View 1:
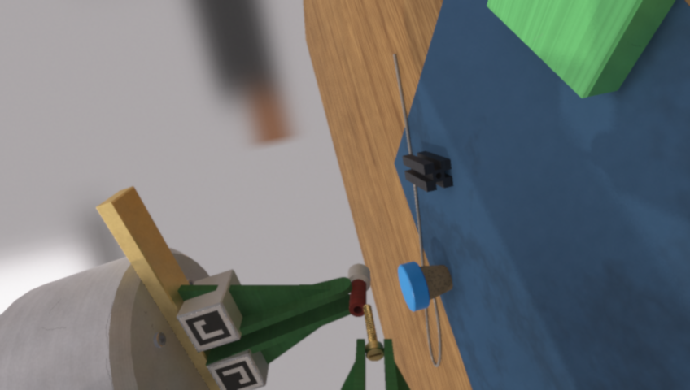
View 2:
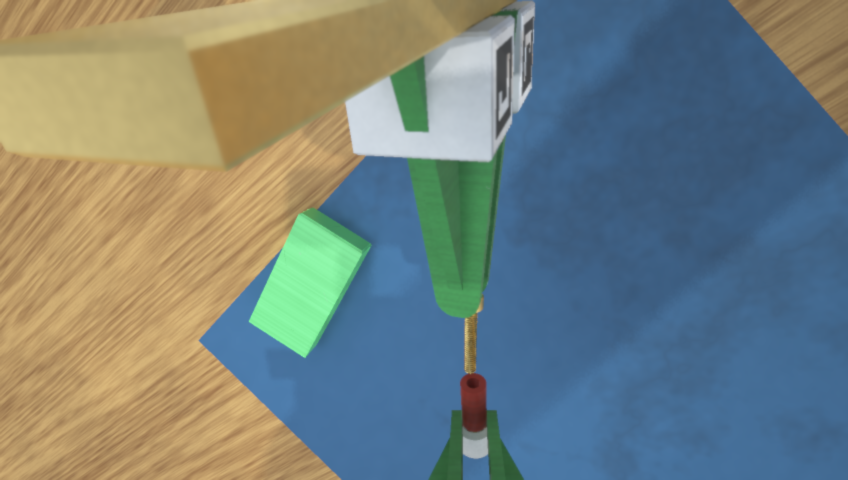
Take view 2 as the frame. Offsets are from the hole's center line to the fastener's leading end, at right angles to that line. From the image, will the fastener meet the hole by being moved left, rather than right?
No

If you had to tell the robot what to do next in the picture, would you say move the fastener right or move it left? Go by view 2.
I'd say move it right.

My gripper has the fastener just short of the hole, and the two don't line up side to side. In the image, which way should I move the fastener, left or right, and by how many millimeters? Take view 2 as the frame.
Right, 0.7 mm

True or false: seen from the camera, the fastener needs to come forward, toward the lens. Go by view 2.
True

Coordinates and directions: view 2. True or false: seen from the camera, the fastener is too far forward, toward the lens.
False

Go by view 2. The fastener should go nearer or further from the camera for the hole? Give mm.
Nearer, 3.7 mm.

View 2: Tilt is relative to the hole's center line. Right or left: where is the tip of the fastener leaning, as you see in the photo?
left

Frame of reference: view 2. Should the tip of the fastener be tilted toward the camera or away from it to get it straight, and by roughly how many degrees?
Away from the camera, 6°
